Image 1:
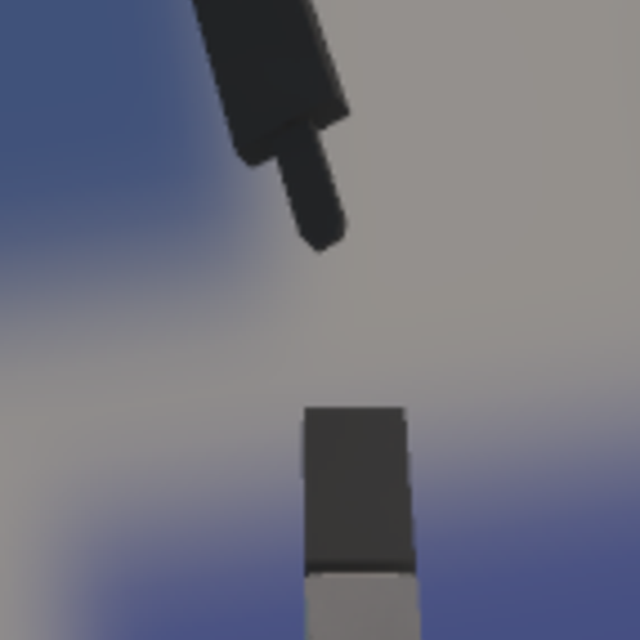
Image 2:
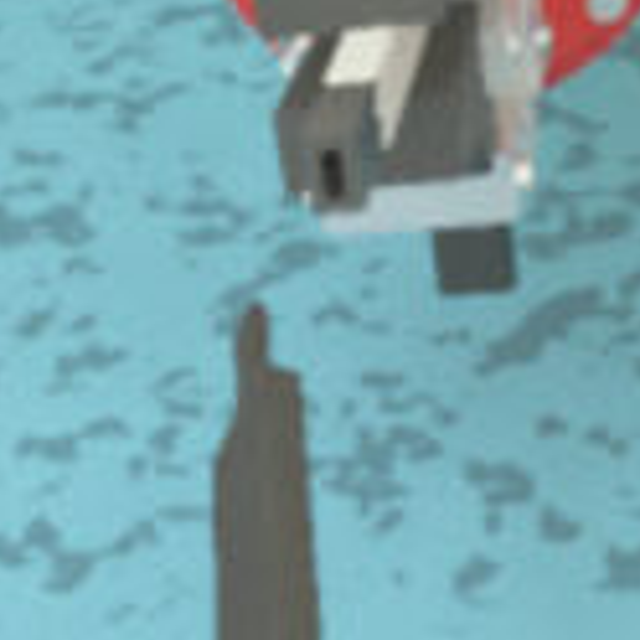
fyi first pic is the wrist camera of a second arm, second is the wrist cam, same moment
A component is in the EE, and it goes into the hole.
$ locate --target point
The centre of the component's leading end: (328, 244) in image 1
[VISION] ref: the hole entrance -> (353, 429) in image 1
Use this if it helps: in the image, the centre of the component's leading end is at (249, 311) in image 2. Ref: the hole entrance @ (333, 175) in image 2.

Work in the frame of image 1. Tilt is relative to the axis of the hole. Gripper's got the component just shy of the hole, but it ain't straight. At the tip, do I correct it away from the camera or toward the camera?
Toward

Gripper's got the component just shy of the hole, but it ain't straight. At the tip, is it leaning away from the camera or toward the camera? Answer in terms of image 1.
Away

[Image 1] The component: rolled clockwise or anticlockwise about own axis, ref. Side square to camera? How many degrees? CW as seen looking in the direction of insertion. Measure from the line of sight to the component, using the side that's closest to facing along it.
Unclear from this view: somewhere between 40 degrees clockwise and 12 degrees clockwise. I'd look again from closer, or from another side.

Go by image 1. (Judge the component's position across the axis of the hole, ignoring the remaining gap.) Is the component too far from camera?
Yes

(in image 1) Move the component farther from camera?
No

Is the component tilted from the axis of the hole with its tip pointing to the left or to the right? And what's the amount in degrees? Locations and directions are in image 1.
13 degrees right

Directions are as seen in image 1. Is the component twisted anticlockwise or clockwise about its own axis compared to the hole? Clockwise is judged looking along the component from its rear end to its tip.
clockwise
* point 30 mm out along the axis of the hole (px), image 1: (342, 163)
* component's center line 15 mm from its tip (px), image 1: (286, 113)
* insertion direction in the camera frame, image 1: [0.00, 0.62, -0.78]
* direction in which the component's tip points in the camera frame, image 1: [0.23, 0.73, -0.64]
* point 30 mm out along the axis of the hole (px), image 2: (272, 332)
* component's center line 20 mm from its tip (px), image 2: (259, 491)
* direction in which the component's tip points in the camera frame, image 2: [-0.01, -0.63, 0.78]
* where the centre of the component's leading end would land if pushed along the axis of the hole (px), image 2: (299, 192)
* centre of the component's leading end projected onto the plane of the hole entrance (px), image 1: (334, 459)

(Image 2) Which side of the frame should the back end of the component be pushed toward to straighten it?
Left
